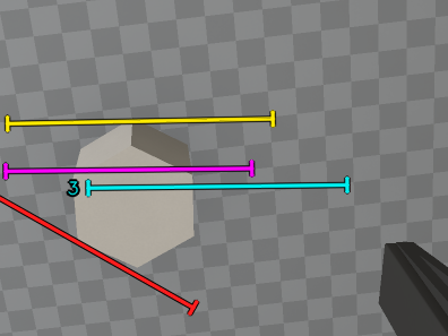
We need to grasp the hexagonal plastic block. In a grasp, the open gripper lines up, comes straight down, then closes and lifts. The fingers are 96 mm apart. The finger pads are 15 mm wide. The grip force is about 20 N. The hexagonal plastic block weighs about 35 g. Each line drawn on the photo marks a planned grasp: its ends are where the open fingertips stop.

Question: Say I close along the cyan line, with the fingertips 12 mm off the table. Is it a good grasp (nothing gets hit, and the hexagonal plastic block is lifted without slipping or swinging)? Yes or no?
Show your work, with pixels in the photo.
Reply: Open fingertips: (88, 188) and (347, 184)
Way in: a finger hits the hexagonal plastic block at (82, 189).
Answer: No
